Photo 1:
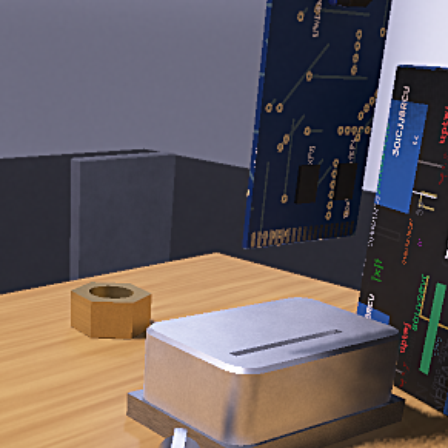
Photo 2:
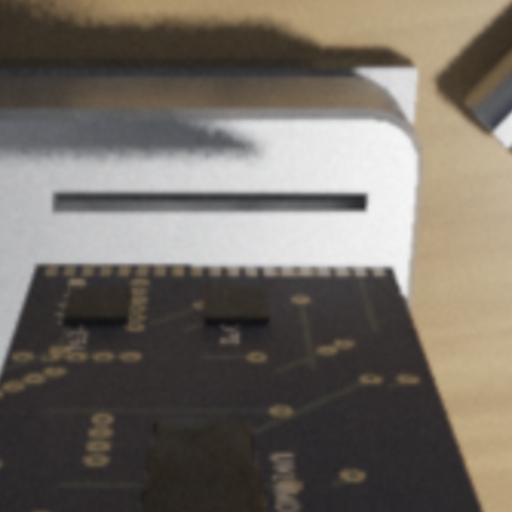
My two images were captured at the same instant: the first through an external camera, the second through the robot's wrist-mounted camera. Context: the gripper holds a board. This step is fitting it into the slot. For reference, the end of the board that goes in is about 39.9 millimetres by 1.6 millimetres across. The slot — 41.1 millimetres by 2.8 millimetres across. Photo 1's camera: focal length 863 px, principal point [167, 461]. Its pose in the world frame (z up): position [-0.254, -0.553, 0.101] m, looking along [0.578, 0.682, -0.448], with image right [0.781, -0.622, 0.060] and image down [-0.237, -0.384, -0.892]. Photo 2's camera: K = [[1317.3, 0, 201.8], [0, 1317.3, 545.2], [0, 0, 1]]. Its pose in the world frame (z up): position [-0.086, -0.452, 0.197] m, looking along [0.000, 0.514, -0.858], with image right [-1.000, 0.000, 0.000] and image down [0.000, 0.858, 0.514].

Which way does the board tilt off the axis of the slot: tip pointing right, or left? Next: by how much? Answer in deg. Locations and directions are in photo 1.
0°
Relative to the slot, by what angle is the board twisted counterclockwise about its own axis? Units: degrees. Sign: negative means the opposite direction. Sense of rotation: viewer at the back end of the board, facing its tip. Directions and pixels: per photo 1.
0
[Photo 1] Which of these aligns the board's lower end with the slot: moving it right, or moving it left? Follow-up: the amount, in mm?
0.0 mm
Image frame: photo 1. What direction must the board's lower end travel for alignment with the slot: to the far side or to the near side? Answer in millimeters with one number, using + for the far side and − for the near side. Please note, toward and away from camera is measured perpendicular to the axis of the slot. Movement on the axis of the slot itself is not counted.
0.4
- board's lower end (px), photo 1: [301, 241]
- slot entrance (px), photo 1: [288, 342]
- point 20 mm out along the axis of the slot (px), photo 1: [298, 268]
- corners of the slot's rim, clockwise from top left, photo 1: [228, 353], [335, 329], [343, 332], [235, 356]
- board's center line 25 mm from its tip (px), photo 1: [314, 137]
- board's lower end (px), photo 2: [214, 270]
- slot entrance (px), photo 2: [210, 202]
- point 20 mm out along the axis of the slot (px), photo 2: [211, 252]
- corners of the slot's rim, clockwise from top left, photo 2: [51, 192], [369, 192], [368, 213], [52, 213]
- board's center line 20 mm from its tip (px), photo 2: [215, 338]
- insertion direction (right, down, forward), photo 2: [0.00, -0.51, 0.86]
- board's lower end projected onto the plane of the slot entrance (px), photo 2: [212, 201]
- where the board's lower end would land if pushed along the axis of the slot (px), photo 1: [288, 342]
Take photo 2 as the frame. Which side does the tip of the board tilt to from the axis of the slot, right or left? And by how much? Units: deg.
0°
